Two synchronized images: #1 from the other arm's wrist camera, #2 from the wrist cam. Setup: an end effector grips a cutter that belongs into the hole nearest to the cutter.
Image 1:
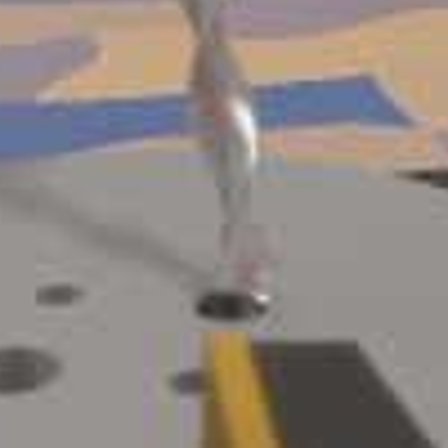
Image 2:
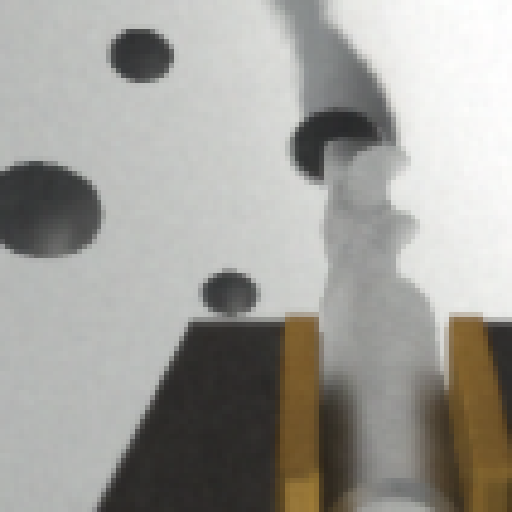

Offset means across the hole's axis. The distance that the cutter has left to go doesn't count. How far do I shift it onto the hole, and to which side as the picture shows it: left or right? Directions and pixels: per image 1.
2.5 mm to the left
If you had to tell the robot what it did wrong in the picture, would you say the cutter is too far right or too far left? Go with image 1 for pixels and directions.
I'd say it's too far right.
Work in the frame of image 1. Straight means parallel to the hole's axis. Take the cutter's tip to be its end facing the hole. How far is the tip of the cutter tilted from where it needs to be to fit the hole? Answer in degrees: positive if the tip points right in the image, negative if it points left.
+8°
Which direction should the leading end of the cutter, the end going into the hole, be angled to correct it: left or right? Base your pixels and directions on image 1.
left
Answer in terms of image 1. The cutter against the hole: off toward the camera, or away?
away
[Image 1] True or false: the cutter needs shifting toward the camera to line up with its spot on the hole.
True
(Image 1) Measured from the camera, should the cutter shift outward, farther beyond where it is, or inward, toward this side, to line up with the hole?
Inward
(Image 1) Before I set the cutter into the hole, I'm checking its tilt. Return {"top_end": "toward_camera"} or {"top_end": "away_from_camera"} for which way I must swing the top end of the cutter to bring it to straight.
{"top_end": "toward_camera"}
